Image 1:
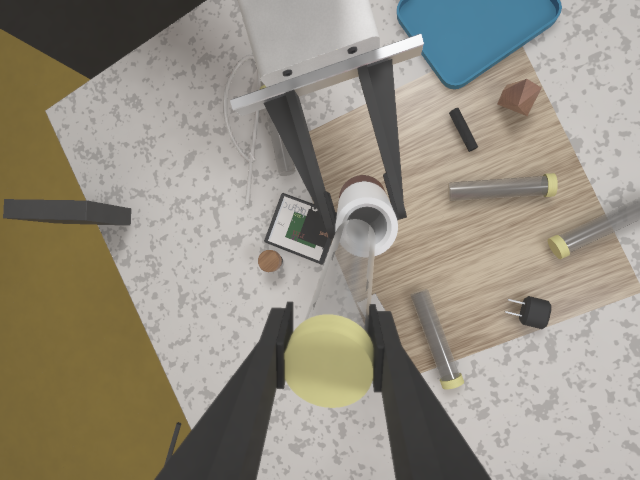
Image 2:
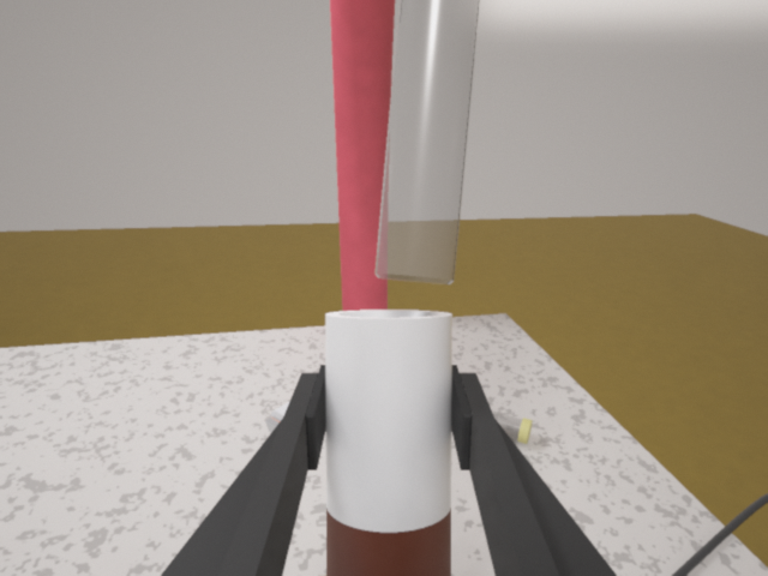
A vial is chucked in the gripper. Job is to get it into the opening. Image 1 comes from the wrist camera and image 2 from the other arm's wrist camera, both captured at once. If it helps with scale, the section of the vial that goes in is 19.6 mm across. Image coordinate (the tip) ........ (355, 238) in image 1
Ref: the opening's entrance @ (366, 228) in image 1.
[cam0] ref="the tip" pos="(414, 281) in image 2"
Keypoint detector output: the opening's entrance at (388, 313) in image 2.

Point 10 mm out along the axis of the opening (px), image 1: (367, 233)
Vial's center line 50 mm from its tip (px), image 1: (345, 283)
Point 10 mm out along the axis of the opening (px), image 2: (388, 273)
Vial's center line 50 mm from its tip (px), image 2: (432, 78)
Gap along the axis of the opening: 8.0 mm
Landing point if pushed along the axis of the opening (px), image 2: (413, 313)
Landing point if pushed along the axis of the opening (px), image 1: (355, 233)

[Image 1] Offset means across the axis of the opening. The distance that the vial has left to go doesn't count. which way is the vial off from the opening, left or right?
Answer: left

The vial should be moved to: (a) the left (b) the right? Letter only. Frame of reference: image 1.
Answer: b

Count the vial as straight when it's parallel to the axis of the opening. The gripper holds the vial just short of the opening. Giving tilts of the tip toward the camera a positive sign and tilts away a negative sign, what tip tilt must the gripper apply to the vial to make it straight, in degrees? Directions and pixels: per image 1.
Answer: -2°

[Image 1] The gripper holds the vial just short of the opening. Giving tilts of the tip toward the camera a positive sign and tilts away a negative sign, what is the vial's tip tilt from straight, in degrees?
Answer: +2°

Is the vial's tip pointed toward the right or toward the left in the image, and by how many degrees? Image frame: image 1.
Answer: Toward the right, 5°

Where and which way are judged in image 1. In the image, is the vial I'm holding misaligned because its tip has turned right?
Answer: Yes

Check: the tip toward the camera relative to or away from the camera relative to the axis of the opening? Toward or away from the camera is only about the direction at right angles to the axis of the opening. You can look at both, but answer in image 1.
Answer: Away

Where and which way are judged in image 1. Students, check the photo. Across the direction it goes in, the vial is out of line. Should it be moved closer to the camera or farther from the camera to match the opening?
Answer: Closer

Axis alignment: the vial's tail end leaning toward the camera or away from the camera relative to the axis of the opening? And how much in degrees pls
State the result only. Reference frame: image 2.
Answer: Away, 1°
